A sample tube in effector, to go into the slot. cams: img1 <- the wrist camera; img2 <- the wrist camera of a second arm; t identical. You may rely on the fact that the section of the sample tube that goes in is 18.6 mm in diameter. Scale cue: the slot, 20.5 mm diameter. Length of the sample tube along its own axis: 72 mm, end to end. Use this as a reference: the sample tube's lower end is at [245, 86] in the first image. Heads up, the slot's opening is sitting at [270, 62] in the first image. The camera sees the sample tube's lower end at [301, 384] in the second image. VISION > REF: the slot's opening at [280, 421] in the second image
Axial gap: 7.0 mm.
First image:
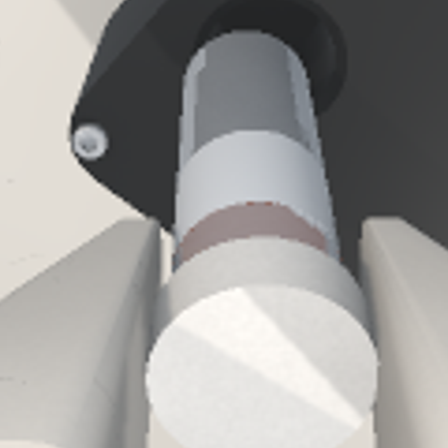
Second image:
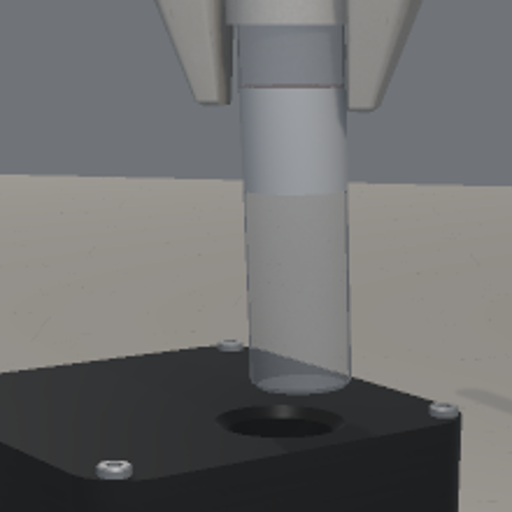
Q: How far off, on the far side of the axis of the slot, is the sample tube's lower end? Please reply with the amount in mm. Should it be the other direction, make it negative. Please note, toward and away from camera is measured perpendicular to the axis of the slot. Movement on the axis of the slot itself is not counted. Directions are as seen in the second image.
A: 0.2

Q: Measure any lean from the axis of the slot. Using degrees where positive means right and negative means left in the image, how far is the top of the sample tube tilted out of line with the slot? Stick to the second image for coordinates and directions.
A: -2°

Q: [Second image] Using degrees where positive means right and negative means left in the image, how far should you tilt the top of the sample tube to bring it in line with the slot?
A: 2°

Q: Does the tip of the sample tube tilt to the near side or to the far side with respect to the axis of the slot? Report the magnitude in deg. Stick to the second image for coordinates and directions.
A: near side, 1°

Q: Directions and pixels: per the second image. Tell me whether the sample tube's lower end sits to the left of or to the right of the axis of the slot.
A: right

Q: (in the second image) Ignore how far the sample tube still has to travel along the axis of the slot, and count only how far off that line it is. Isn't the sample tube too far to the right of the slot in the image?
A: Yes
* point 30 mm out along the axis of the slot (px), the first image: [271, 145]
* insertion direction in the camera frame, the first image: [0.00, -0.53, 0.85]
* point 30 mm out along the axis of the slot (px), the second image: [280, 259]
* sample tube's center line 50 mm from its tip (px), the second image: [293, 105]
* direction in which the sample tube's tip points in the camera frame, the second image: [0.00, 0.95, 0.32]
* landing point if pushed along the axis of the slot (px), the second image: [301, 420]
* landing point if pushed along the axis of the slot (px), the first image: [246, 69]
